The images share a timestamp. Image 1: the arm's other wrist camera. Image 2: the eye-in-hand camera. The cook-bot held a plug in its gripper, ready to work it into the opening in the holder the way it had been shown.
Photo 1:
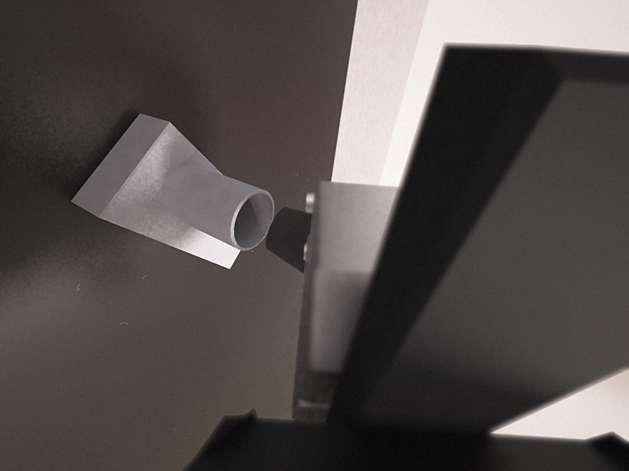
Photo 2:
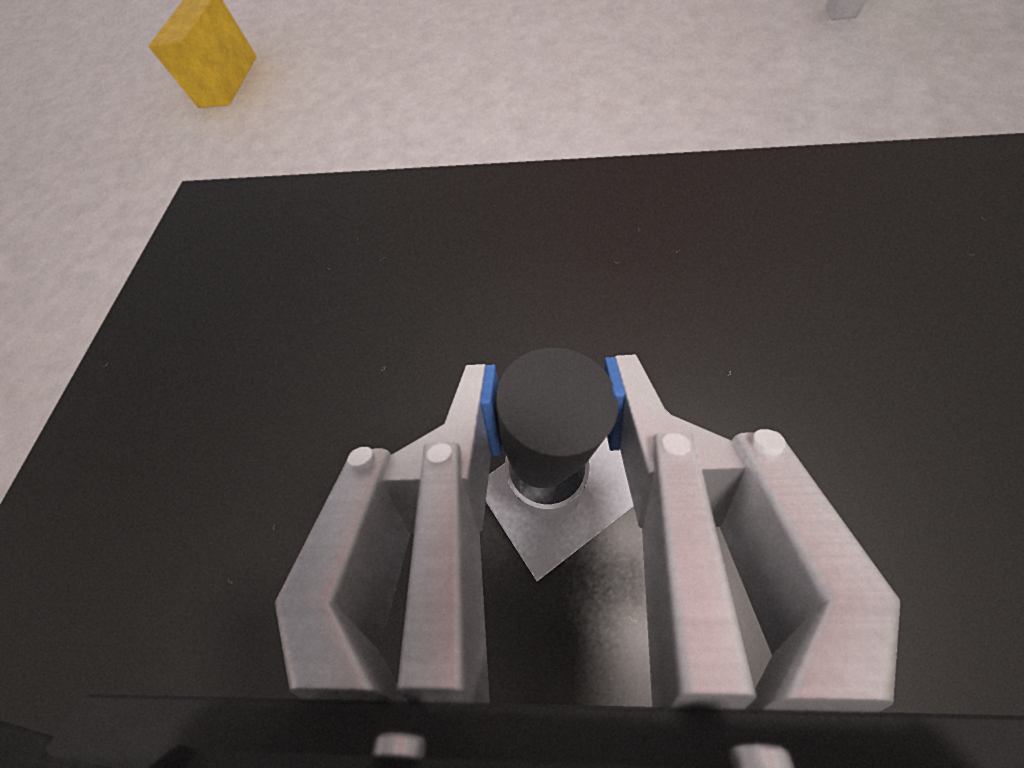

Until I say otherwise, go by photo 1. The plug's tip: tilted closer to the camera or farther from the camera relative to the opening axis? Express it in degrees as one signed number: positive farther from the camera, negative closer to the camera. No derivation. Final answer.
-10
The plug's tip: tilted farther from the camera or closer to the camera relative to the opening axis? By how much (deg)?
Closer, 10°
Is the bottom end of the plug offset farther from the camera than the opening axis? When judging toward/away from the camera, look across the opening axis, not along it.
No
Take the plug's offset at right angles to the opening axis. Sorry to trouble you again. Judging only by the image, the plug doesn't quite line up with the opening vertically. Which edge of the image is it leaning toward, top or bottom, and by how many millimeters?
Top, 0.8 mm
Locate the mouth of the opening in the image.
x=255, y=221
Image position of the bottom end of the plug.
x=278, y=228
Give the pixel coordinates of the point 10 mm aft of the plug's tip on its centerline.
x=300, y=238
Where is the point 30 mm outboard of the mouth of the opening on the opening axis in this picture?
x=317, y=247
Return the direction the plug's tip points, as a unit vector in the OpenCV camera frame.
[-0.90, -0.40, 0.18]
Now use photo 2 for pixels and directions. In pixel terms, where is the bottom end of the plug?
x=541, y=456
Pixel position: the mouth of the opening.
x=546, y=464
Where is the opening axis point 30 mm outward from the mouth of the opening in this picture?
x=542, y=439
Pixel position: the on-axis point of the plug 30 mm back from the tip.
x=553, y=412
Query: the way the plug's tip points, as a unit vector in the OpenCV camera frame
[-0.03, 0.50, 0.87]
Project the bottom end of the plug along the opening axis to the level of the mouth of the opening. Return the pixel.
x=542, y=464
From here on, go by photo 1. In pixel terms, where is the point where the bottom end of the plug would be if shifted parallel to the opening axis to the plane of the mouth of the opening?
x=255, y=218
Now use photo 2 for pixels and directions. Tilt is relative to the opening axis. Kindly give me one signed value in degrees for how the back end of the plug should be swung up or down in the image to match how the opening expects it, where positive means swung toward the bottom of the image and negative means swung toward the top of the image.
+6°
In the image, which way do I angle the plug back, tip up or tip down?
Tip up
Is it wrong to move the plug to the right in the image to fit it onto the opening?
No
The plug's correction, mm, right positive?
1.2 mm
